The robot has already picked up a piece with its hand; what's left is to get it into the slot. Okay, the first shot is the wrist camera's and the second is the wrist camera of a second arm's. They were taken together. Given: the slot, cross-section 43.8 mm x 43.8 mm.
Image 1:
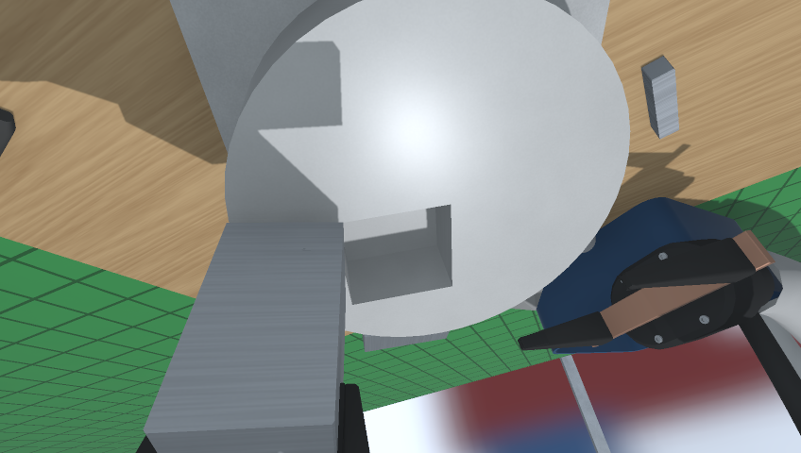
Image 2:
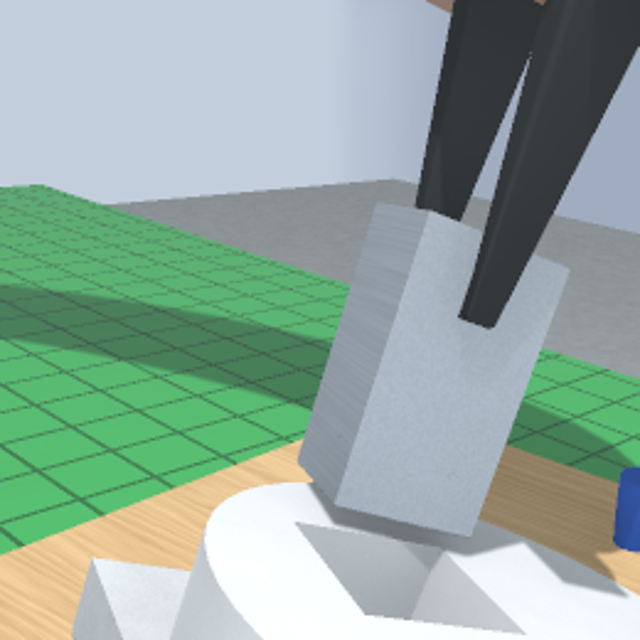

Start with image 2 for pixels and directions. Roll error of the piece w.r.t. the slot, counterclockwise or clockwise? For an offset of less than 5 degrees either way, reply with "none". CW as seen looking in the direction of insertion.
Clockwise

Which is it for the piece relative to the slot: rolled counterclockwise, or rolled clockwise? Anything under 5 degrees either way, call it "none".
Clockwise

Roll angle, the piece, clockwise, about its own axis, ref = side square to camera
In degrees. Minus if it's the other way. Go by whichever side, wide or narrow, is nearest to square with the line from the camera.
-23

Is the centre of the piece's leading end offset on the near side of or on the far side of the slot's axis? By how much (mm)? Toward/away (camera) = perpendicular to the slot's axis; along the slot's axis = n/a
Far side, 38.7 mm

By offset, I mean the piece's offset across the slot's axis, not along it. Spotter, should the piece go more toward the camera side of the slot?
Yes

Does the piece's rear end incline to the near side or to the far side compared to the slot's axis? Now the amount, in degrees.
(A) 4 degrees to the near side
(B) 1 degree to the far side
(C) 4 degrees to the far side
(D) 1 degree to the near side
C

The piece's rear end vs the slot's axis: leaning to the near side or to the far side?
Far side

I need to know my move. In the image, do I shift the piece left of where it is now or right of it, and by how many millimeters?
Right of it, 13.7 mm

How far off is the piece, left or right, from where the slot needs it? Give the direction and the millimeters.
13.7 mm left

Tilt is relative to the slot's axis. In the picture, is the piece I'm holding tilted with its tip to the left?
No

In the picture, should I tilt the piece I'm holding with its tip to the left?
Yes
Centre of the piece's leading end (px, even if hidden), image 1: [291, 263]
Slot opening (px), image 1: [398, 258]
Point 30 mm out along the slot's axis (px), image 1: [412, 315]
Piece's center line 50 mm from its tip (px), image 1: [269, 386]
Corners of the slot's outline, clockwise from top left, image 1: [333, 224], [451, 204], [452, 286], [352, 304]
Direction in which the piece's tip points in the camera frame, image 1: [-0.08, -0.61, 0.79]
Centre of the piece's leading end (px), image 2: [380, 499]
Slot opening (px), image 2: [407, 577]
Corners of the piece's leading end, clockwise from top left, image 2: [298, 463], [417, 493], [467, 538], [334, 506]
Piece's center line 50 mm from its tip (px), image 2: [441, 318]
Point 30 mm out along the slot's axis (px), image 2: [455, 461]
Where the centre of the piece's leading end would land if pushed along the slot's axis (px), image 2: [375, 511]
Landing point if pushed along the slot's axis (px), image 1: [291, 257]

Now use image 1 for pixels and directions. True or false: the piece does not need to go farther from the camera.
False

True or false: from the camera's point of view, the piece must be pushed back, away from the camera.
True
